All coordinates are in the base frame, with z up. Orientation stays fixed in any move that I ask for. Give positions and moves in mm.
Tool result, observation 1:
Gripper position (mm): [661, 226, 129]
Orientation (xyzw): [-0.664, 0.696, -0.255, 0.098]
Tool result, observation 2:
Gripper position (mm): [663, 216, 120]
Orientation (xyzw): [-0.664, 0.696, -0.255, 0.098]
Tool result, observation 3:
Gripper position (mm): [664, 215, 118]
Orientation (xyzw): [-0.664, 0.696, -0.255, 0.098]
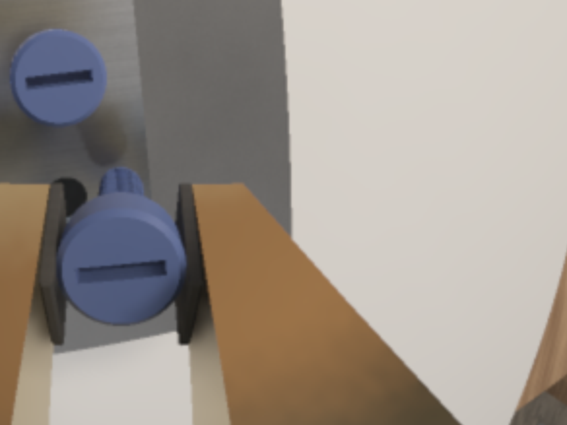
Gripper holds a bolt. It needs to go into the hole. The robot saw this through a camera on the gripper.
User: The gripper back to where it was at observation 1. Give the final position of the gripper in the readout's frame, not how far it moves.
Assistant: [661, 226, 129]

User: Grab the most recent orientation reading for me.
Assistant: [-0.664, 0.696, -0.255, 0.098]
